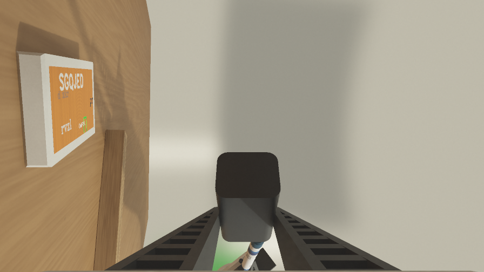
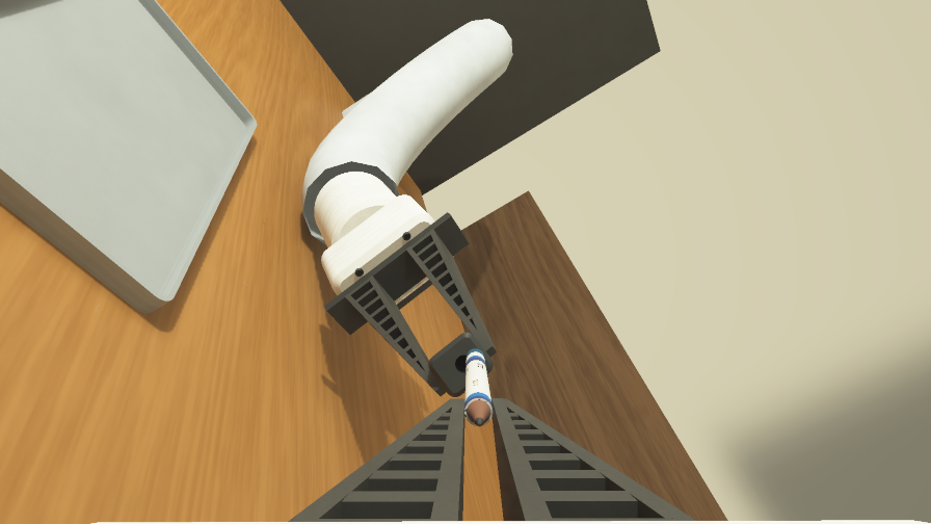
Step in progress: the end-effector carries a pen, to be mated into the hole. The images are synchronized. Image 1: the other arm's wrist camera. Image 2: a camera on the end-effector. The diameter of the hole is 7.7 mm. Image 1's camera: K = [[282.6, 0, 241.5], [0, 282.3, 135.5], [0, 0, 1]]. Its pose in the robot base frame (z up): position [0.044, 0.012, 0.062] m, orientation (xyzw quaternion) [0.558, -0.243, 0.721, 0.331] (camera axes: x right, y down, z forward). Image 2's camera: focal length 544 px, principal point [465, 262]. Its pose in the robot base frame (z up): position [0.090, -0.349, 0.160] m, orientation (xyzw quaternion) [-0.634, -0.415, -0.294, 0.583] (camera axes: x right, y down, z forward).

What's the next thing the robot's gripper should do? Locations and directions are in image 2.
Tilt the pen's tail end 7° toward the top of the picture, pivoting on its leading end. Shift the pen 4 mm to the left and 4 mm toward the bottom of the picture. Then push it straight in.
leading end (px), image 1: [258, 238]
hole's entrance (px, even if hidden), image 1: [248, 221]
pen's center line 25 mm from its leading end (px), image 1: [253, 249]
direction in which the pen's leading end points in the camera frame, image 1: [0.08, -0.57, -0.81]
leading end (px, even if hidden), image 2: [475, 357]
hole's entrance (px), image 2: [464, 364]
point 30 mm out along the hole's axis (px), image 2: [463, 368]
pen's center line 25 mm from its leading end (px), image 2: [476, 369]
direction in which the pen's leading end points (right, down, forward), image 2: [0.01, 0.00, 1.00]
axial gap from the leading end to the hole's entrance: 21 mm
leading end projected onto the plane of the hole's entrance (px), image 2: [474, 354]
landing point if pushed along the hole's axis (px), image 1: [260, 222]
